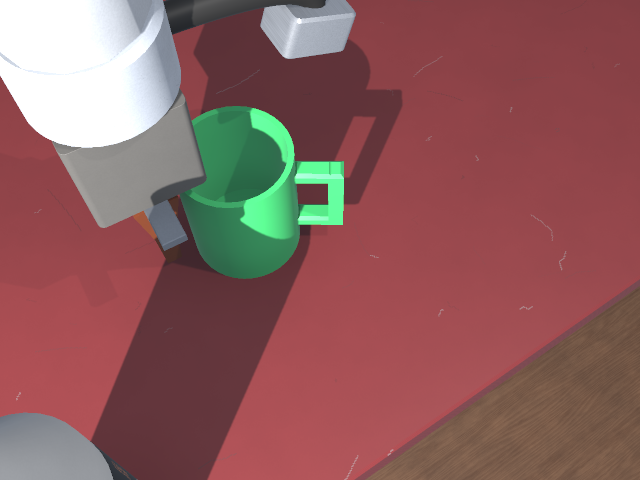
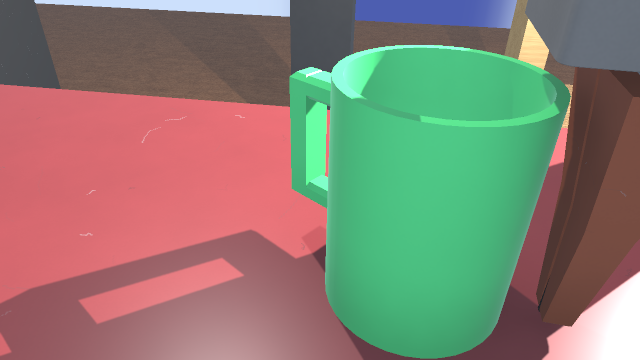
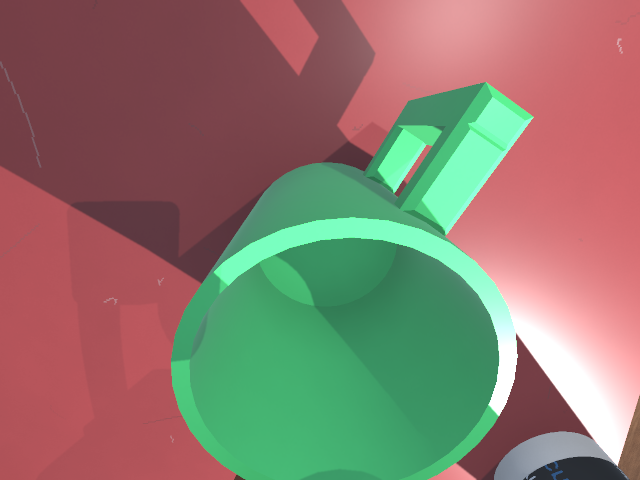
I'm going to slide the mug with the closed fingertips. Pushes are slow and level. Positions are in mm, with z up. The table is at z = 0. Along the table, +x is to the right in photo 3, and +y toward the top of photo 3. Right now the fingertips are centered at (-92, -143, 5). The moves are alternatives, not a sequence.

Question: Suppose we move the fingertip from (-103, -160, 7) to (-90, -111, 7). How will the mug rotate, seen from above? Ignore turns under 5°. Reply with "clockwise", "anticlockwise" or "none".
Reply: none

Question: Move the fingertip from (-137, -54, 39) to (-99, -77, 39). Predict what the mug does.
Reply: It slides along with almost no turn.

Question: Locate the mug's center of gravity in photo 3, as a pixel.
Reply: (341, 262)
